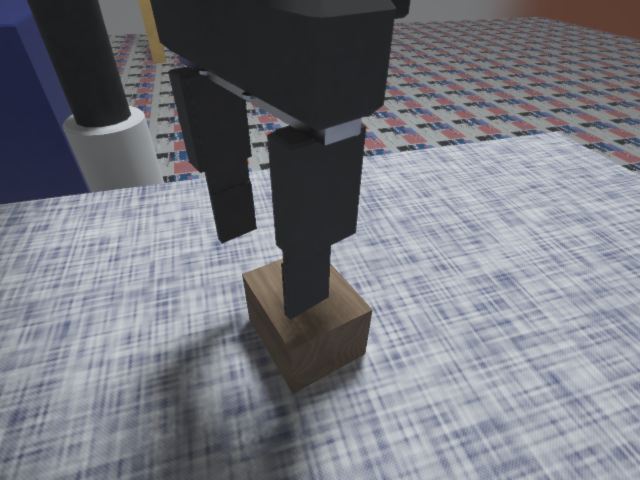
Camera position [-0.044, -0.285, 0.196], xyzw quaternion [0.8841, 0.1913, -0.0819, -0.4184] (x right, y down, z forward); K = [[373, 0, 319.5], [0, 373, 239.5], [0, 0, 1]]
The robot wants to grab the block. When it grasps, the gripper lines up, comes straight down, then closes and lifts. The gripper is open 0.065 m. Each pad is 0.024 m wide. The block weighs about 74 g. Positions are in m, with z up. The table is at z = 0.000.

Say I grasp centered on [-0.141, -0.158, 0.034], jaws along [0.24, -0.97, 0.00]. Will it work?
No.
